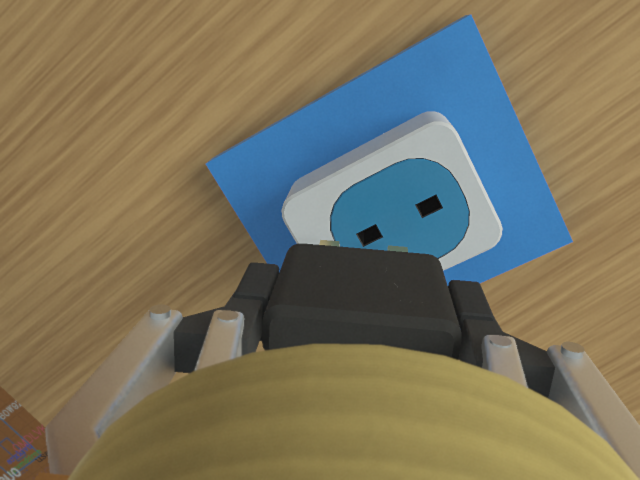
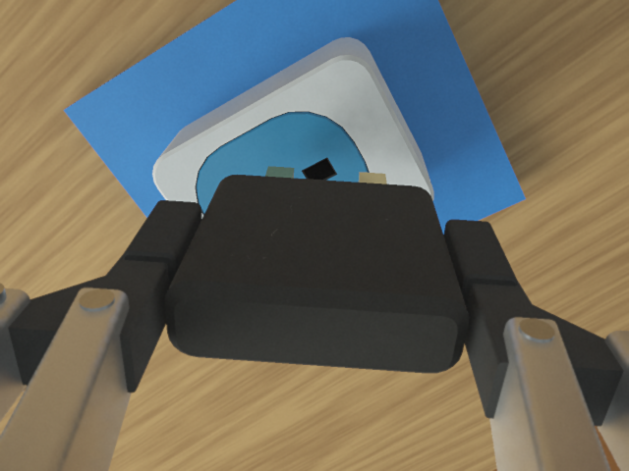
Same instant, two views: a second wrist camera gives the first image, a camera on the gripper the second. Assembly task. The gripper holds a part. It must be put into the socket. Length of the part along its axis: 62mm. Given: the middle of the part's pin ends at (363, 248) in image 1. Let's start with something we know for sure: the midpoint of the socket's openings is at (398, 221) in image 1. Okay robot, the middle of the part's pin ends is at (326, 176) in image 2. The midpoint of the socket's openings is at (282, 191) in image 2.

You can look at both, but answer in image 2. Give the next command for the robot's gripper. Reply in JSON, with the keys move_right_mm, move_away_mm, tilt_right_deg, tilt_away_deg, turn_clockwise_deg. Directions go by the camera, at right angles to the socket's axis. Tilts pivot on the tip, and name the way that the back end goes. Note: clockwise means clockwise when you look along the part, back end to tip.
{"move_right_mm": -10.3, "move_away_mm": 9.1, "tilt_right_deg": 0, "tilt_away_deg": 0, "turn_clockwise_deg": -33}
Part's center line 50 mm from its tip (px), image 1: (360, 320)
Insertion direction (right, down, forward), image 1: [0.08, -0.34, 0.94]
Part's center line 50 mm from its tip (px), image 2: (317, 292)
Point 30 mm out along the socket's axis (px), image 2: (269, 248)
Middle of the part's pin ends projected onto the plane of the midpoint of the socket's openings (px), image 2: (327, 165)
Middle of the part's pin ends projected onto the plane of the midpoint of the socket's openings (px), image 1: (363, 240)
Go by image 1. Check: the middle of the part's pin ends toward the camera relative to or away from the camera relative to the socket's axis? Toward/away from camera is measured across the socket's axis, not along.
Away
